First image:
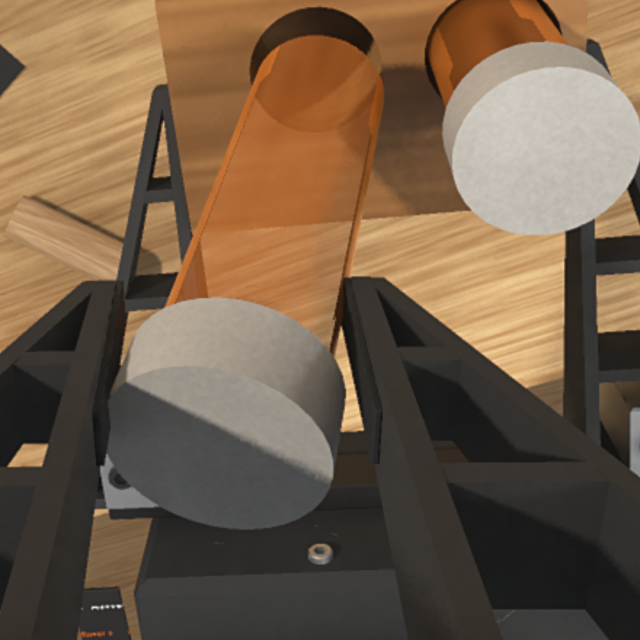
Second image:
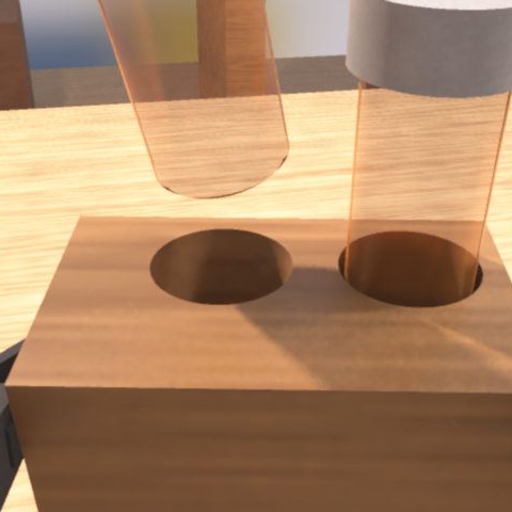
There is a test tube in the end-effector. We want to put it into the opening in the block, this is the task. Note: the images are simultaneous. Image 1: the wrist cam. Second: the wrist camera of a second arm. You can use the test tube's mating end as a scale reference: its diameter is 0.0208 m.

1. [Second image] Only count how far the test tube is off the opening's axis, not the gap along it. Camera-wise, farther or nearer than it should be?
Farther
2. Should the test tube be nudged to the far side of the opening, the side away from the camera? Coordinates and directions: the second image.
No
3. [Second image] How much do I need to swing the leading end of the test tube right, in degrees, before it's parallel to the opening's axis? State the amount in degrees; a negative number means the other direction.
-10.7
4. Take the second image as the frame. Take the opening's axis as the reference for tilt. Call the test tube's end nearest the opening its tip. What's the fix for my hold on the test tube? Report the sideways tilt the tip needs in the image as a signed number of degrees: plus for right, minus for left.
-10.7°
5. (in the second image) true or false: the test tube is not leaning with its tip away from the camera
false
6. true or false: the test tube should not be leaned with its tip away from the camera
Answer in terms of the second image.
true
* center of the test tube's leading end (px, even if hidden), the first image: (319,91)
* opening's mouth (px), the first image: (315,71)
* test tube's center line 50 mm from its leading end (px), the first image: (261,289)
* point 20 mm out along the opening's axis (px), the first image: (317,114)
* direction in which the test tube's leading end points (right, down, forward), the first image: [0.24, -0.61, 0.76]
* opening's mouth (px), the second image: (221,264)
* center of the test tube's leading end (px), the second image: (222,162)
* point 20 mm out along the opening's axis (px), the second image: (217,147)
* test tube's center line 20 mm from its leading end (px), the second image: (190,34)
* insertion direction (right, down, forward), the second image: [0.00, 0.81, 0.59]
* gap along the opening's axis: 16.6 mm
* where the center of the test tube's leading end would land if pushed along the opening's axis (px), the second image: (225,256)
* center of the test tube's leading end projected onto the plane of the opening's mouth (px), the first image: (317,57)
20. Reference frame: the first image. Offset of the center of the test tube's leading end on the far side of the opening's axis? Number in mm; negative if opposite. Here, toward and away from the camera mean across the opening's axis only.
-2.5
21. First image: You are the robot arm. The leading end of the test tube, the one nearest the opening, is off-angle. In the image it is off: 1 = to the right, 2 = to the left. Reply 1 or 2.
1
